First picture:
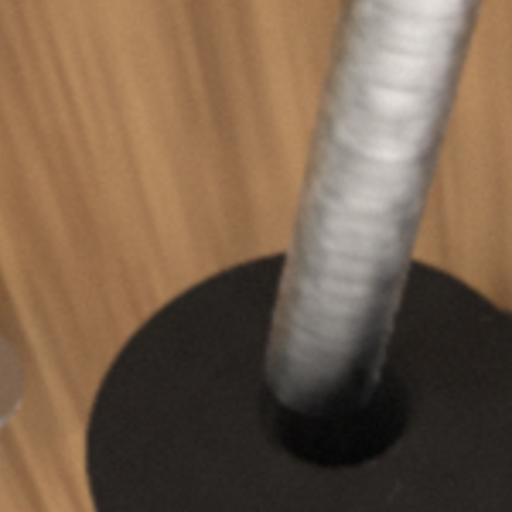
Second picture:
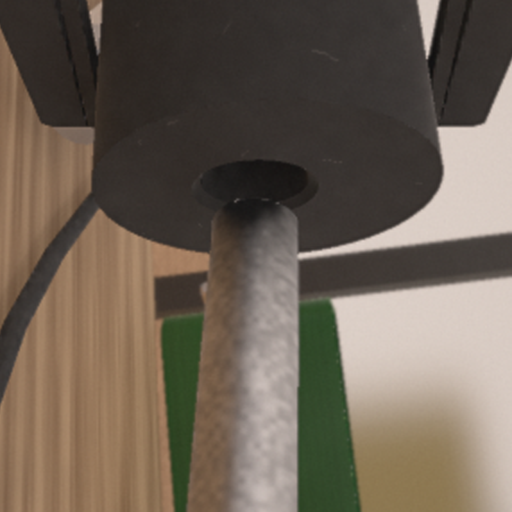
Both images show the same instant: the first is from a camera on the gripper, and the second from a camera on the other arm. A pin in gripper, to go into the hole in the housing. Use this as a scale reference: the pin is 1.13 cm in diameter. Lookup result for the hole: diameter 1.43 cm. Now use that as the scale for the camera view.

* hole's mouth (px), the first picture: x=340, y=401
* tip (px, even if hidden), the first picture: x=319, y=376
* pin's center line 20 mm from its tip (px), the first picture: x=355, y=229
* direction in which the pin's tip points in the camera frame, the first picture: [-0.22, 0.81, 0.55]
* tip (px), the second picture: x=255, y=220
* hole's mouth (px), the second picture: x=255, y=190
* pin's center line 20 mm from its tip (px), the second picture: x=249, y=361
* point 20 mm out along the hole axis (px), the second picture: x=261, y=339
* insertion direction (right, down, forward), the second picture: [-0.04, -0.92, 0.39]
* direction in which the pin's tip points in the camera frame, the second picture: [0.03, -0.82, 0.57]
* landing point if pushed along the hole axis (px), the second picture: x=254, y=196
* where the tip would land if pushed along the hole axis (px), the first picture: x=321, y=398
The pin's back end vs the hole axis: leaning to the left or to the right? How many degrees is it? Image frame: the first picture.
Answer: 12 degrees right
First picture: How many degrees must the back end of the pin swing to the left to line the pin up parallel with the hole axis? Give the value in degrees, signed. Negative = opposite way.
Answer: +12
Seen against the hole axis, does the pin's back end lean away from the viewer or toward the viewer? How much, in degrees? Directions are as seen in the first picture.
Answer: 1 degree away
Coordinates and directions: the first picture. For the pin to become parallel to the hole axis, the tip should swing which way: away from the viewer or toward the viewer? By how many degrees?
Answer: 1 degree away
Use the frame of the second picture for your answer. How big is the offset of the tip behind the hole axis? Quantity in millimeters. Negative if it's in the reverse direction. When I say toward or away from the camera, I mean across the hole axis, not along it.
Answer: +1.9
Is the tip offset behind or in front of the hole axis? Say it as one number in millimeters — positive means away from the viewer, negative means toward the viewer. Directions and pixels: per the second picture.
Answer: +1.9
